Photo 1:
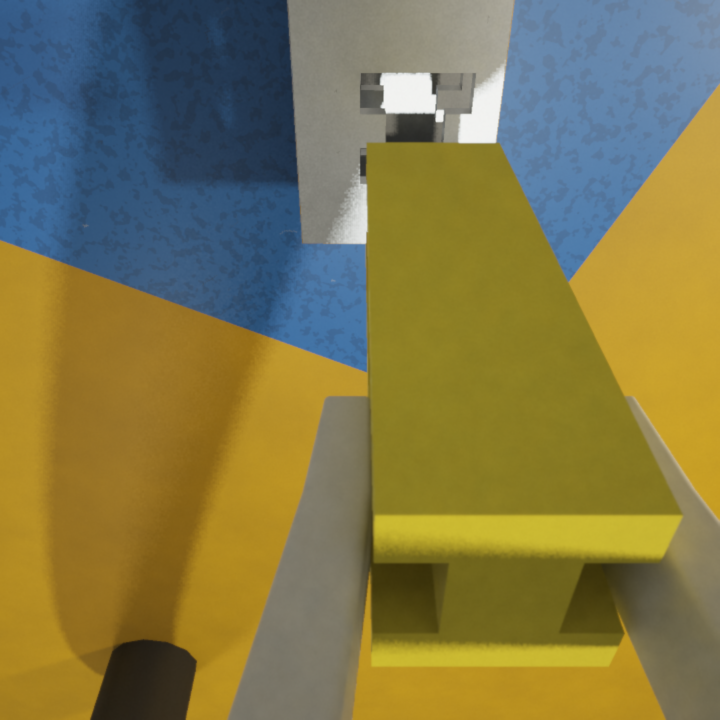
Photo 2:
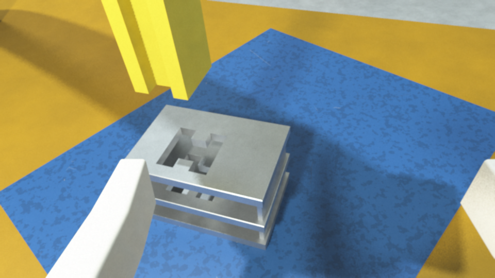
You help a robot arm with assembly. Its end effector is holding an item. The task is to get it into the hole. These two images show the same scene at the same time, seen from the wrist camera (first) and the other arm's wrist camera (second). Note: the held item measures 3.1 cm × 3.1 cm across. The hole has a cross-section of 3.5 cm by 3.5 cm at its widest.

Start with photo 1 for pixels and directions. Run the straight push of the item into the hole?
Yes. It's lined up and straight, so slide it straight in.
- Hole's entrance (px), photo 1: [415, 131]
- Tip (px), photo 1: [428, 204]
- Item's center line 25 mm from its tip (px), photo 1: [438, 253]
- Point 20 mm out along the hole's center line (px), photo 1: [418, 154]
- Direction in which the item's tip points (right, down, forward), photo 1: [0.00, -0.62, 0.79]
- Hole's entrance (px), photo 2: [192, 149]
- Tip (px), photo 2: [174, 78]
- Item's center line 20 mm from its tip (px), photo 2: [165, 45]
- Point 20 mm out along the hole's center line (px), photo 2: [186, 127]
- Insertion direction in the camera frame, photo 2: [0.07, 0.71, 0.70]
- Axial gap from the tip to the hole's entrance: 56.2 mm
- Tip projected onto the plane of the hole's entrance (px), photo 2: [192, 149]
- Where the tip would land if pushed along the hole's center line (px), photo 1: [415, 130]
